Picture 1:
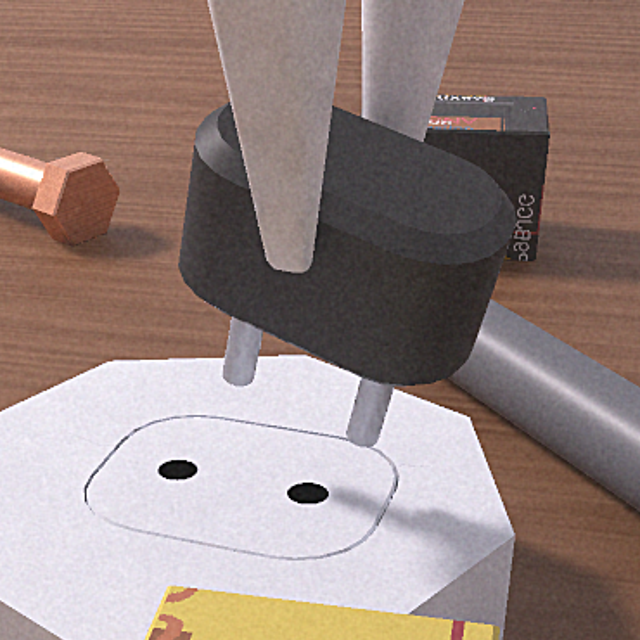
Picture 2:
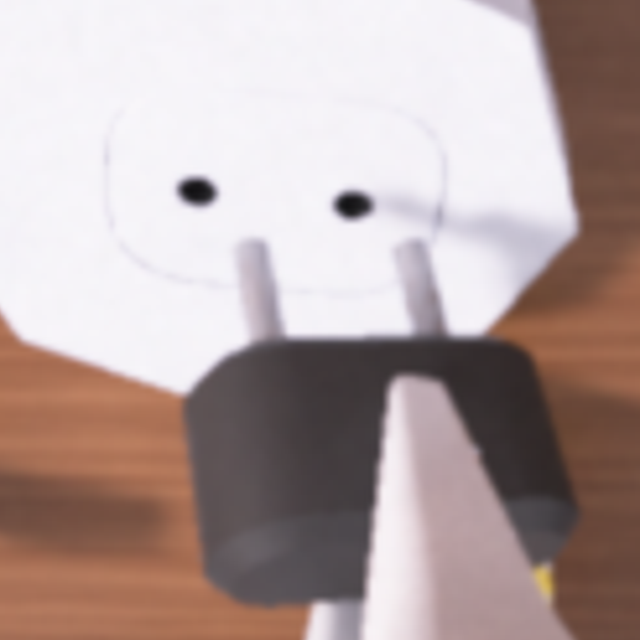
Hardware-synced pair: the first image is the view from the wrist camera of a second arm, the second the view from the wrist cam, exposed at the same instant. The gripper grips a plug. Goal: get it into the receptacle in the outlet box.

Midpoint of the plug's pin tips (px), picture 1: [298, 407]
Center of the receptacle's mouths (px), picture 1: [241, 481]
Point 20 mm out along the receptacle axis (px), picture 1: [240, 350]
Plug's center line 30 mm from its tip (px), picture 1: [341, 224]
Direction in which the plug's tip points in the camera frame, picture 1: [-0.10, 0.67, 0.73]
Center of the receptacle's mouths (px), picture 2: [275, 198]
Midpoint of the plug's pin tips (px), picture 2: [331, 244]
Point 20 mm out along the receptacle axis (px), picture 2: [264, 319]
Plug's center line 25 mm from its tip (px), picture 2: [373, 440]
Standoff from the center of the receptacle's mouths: 11 mm
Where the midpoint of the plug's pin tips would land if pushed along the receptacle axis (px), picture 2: [334, 181]
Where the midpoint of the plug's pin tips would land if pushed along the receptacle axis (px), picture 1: [297, 477]

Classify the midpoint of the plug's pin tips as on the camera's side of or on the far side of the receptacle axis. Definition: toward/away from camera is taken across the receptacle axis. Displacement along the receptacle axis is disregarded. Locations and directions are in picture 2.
Camera's side

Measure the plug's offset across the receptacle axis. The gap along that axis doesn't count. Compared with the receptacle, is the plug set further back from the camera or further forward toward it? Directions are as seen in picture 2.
Further forward

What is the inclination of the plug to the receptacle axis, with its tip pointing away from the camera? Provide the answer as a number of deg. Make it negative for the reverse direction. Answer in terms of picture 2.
-12

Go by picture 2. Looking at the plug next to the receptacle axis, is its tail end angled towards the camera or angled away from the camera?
Away

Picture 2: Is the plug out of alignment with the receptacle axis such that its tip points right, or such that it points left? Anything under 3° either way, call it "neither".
Left

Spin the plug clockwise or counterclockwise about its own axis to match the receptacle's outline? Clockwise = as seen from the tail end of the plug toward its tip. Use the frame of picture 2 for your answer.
Counterclockwise

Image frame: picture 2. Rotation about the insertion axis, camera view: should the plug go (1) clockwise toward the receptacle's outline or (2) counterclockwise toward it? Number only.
2
